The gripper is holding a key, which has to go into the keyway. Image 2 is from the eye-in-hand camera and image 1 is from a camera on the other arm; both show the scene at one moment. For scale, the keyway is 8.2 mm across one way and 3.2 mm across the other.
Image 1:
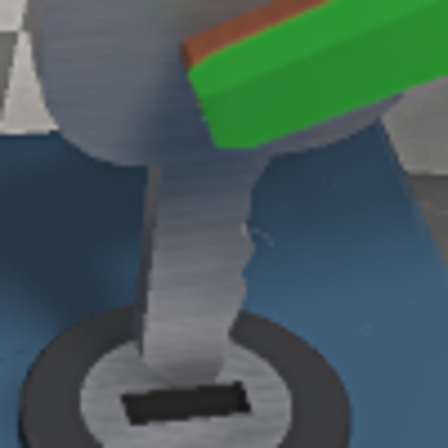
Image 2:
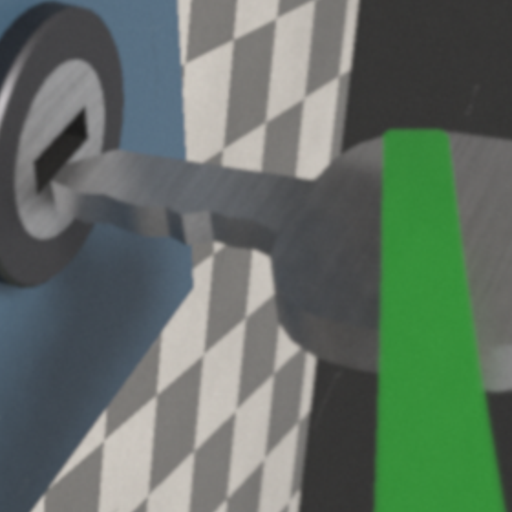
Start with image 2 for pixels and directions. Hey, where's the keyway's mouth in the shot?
(61,149)
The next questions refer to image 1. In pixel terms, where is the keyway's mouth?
(186,404)
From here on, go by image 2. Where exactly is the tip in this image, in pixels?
(61,187)
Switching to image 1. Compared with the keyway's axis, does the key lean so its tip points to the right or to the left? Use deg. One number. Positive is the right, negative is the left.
-1
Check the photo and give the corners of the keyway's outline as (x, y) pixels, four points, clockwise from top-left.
(119,394), (241,381), (253,413), (129,427)
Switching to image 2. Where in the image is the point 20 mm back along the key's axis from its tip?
(304,226)
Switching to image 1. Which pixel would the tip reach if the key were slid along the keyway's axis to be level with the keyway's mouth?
(191,374)
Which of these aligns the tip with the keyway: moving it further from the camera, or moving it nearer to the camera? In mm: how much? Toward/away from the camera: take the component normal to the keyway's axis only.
2.9 mm nearer
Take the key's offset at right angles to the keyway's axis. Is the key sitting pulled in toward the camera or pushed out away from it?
Pushed out away from the camera, 2.9 mm.
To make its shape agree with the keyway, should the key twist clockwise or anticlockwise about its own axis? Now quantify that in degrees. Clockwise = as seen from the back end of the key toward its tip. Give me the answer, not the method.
1° clockwise
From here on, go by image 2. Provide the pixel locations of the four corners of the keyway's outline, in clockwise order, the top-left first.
(84,104), (88,138), (36,196), (32,161)
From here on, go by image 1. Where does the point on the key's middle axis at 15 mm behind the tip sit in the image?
(213,198)
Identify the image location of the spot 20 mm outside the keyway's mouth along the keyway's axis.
(210,150)
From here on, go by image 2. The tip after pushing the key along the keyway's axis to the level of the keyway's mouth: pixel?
(58,186)
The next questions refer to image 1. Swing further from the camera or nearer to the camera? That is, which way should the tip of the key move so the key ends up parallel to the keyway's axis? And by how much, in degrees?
5° nearer
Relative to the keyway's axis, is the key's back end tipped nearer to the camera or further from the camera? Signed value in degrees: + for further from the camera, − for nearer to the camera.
-5
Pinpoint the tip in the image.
(191,371)
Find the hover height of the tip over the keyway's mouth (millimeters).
0.3
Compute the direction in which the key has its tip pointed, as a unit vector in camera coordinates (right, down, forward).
[-0.04, 0.57, 0.82]
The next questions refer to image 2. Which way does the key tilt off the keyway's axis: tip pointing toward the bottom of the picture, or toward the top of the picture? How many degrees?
4° down
